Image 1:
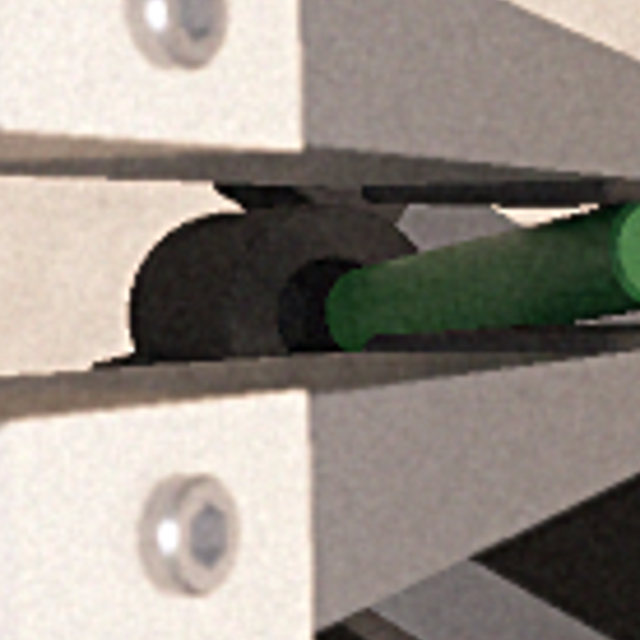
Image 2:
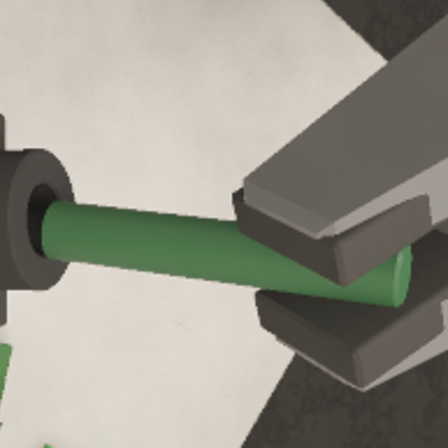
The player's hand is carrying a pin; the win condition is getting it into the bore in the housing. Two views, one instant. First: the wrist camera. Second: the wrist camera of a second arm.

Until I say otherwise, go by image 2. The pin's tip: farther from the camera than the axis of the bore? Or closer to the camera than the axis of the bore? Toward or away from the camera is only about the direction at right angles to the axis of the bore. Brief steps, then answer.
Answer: Image 2: tip at [52, 229], bore at [46, 219]
Image 1: tip at [367, 314], bore at [335, 316]
Let g be the gap along the axis, d the offset away from image 2's camera, and s the offset downward in image 2
s ≈ 1.2 mm
In image 2 it looks 0.8 mm out along the axis: 0.88 g + 0.48 d = 0.8
In image 1 it looks 2.4 mm out along the axis: 0.37 g - 0.79 d + 0.49 s = 2.4
Solving: g = 1.7 mm, d = -1.5 mm
Answer: closer

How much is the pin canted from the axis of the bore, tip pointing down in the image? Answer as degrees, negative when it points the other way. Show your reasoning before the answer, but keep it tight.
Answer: Tip at [52, 229]
30 mm back along its center line: [286, 259]
If it were straight, that would be at [287, 228]
The difference has a component of 31.1 px down in the image
At about 8.87 px/mm, that's 31.1 / 8.87 = 3.5 mm
Its tail end leans asin(3.5 / 30) = 7° that way, so its tip points up in the image
Answer: -7
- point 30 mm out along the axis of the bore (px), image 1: [502, 320]
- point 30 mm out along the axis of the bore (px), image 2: [276, 217]
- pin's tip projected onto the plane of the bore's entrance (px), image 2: [40, 229]
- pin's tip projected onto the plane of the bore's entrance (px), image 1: [358, 313]

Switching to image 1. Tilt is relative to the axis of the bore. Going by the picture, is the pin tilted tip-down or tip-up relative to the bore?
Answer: tip-down

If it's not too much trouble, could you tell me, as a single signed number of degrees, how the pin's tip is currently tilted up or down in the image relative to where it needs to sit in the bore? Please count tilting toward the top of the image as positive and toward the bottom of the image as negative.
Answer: -6°
